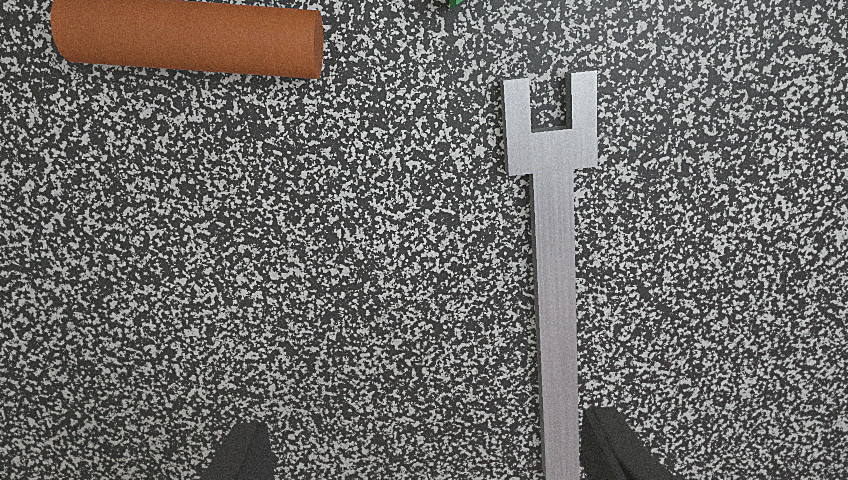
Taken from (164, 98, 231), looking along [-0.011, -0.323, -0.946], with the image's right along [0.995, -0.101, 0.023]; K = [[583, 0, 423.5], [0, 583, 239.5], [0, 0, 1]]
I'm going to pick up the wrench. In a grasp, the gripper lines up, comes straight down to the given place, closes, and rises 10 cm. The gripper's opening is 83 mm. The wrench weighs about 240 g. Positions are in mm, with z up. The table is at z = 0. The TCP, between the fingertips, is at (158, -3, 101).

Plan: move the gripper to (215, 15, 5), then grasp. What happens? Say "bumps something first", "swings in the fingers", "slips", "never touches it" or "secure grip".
secure grip

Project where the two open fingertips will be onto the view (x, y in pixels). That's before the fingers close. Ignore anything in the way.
(454, 243) and (655, 235)

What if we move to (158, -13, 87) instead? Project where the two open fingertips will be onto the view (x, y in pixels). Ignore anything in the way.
(288, 442) and (569, 430)

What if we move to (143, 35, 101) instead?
(183, 325) and (518, 311)

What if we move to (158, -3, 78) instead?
(287, 399) and (560, 387)

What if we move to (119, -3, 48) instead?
(197, 359) and (431, 349)
